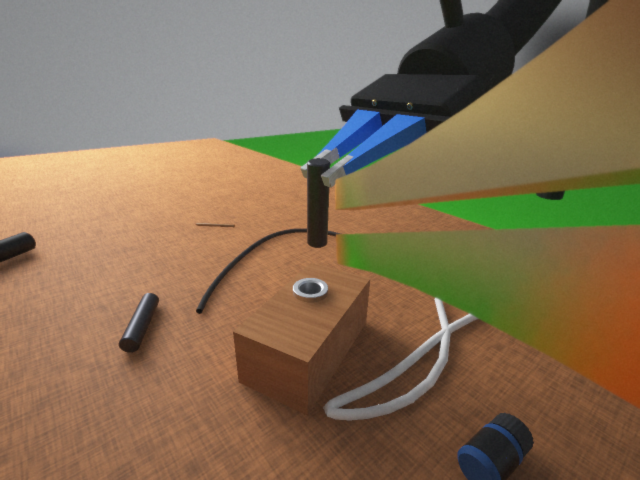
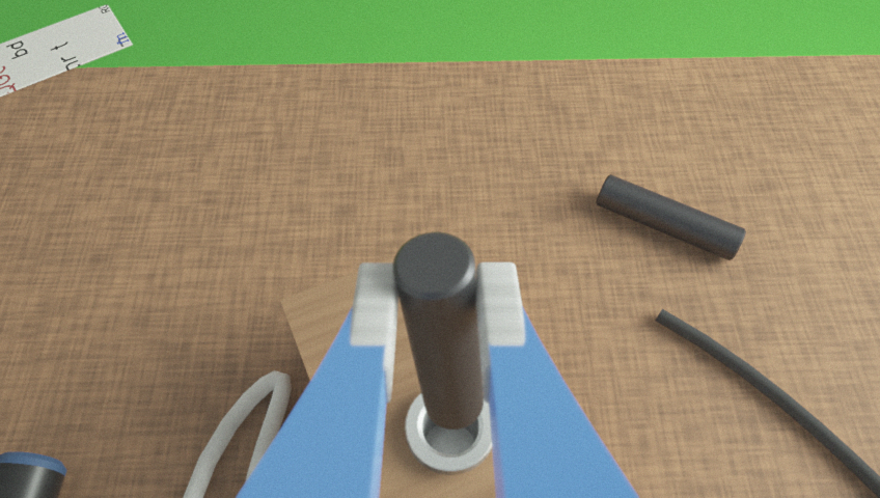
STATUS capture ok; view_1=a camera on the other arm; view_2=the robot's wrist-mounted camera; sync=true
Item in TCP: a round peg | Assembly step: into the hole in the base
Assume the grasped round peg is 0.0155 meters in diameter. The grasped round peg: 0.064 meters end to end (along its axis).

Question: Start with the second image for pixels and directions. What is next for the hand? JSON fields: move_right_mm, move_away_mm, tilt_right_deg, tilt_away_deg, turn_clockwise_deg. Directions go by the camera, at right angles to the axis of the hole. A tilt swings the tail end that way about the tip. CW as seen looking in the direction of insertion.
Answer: {"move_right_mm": -0.7, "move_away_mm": 6.2, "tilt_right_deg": 5, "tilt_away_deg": -3, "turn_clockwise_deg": 0}
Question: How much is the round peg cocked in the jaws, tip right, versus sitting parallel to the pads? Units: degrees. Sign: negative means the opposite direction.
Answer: 4.6
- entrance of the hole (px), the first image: [310, 287]
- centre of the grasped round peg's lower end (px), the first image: [317, 243]
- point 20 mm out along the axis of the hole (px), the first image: [310, 265]
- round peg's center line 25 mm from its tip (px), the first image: [317, 213]
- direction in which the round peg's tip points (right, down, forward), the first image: [-0.02, 0.85, 0.52]
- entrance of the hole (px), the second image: [450, 424]
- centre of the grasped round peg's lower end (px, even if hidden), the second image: [454, 402]
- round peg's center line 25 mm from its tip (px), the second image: [447, 358]
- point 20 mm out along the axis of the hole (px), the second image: [451, 402]
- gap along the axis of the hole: 37 mm
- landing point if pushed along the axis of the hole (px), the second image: [451, 444]
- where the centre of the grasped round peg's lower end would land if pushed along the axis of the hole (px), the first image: [316, 284]
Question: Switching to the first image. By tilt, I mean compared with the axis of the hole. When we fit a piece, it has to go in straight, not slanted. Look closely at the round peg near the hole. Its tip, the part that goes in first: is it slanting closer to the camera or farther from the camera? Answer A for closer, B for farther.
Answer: B
